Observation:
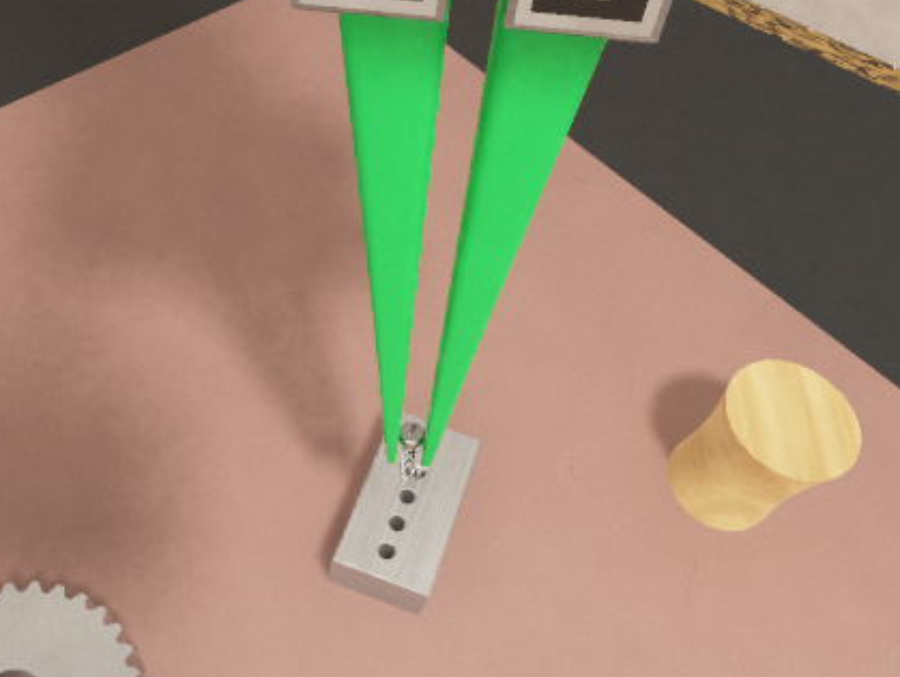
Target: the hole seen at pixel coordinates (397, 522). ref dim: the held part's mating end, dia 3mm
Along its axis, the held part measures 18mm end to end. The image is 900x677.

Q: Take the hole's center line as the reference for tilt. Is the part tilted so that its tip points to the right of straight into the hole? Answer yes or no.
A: yes
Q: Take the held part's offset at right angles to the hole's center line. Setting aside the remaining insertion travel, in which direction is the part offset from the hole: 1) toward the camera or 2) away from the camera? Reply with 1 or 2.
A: 1
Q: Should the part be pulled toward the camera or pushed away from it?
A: pushed
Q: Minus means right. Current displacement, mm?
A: 2.0 mm
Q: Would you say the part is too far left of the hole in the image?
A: Yes
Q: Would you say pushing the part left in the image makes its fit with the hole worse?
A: Yes
